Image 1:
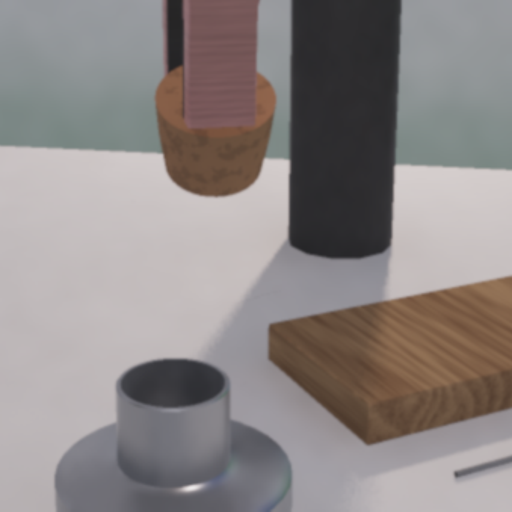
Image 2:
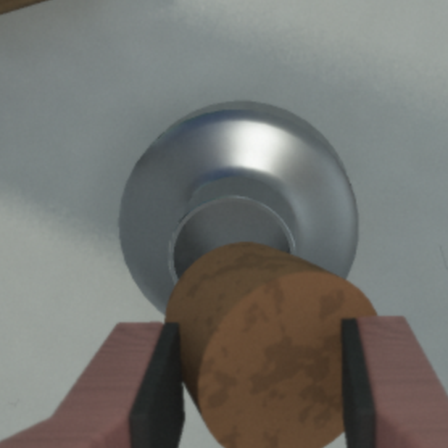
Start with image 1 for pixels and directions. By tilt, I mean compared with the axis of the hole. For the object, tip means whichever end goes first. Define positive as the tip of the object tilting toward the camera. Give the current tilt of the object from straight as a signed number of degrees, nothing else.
-26.2
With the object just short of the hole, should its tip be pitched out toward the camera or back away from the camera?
Out toward the camera
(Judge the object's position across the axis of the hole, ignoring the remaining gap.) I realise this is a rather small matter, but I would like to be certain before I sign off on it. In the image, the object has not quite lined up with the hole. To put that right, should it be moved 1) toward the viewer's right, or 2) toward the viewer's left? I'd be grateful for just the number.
2
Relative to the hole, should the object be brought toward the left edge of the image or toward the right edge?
It should be brought toward the left edge.
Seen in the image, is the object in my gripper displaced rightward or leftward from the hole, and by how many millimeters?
Rightward, 11.3 mm
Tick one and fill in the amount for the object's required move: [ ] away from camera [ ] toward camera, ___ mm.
Away from camera, 3.8 mm
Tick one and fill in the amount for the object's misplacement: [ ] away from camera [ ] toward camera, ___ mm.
Toward camera, 3.8 mm
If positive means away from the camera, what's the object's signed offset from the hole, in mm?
-3.8 mm
